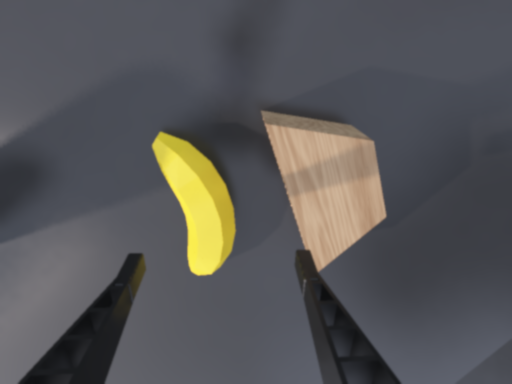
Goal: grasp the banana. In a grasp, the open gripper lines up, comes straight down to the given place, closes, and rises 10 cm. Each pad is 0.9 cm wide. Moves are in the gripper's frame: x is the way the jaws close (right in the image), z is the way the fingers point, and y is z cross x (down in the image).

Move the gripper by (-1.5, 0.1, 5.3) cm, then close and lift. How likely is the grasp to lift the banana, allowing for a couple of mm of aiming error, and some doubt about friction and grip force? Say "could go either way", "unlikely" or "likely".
could go either way

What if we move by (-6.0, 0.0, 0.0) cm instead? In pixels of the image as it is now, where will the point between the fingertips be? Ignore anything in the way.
(112, 262)

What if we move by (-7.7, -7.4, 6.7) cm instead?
(100, 102)

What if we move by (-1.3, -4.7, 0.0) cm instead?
(191, 184)

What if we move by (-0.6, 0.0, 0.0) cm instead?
(209, 260)

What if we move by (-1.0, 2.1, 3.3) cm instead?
(209, 253)

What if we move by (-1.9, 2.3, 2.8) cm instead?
(196, 261)

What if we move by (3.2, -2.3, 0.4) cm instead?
(279, 220)

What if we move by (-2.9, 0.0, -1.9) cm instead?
(161, 285)
